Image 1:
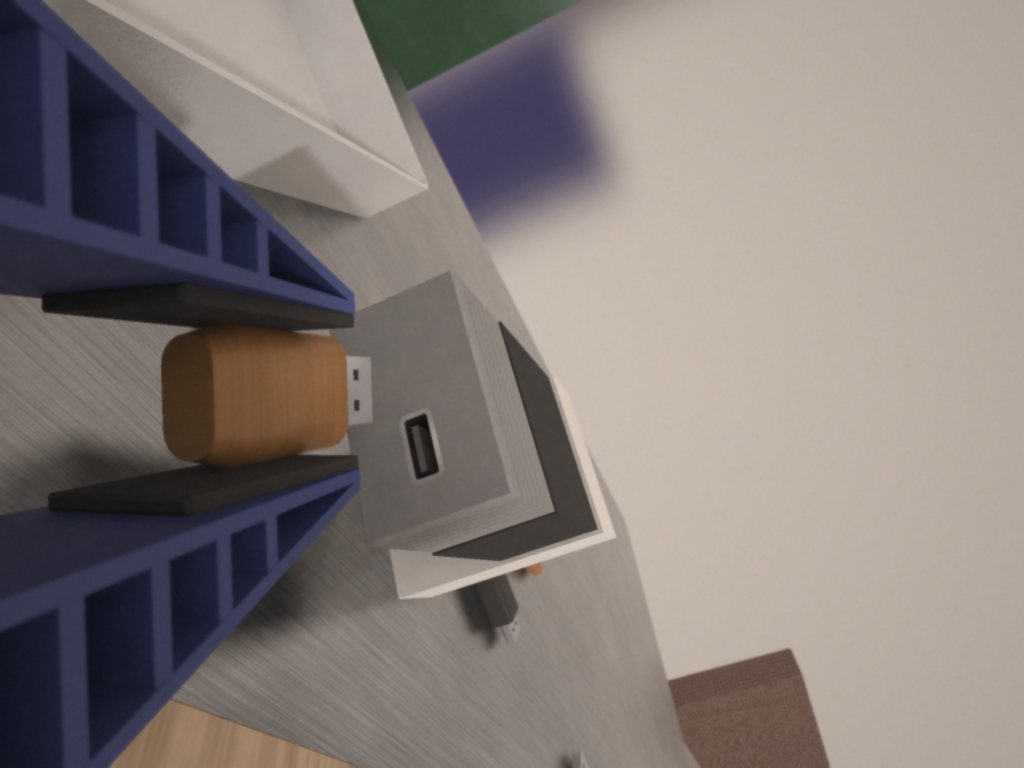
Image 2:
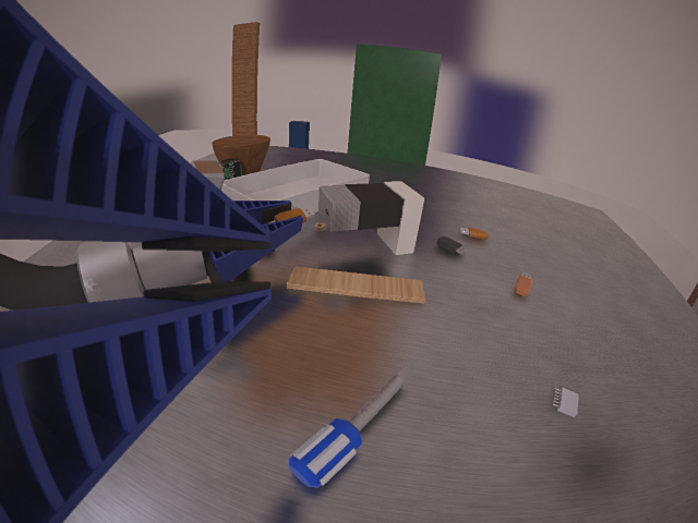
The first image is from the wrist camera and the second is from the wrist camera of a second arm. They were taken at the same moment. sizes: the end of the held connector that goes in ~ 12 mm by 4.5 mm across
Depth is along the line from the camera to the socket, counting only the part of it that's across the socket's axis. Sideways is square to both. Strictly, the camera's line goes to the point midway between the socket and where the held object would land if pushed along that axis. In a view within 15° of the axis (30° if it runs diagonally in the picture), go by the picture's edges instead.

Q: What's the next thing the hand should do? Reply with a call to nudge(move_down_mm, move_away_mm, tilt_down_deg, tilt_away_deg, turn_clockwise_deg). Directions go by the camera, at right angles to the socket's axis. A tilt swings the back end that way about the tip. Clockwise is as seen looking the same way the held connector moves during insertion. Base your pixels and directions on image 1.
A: nudge(4.5, -9.1, -15, 11, -20)

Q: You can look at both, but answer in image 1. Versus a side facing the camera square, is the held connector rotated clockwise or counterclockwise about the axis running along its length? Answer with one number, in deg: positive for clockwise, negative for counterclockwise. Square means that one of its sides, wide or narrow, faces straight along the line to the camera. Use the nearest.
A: 0.9
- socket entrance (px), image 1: [421, 446]
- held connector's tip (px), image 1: [361, 389]
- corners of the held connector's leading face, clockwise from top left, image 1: [349, 357], [371, 356], [373, 422], [351, 422]
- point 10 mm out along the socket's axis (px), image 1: [396, 435]
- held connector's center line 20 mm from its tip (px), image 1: [295, 392]
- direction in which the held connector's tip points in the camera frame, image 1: [0.26, -0.01, 0.97]
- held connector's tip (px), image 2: [312, 212]
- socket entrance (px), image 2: [327, 211]
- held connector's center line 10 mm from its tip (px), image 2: [304, 214]
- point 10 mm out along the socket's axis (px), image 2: [317, 212]
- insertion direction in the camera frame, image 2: [0.94, -0.12, 0.32]
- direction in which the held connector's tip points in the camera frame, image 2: [0.79, -0.32, 0.52]
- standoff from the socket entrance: 0.013 m
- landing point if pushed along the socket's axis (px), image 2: [324, 211]
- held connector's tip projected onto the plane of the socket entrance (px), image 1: [396, 408]

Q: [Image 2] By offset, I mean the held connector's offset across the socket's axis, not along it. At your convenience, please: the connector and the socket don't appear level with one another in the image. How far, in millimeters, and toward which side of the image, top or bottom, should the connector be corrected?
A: Toward the bottom, 1 mm

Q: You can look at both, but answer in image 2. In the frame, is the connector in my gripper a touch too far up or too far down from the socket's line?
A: up
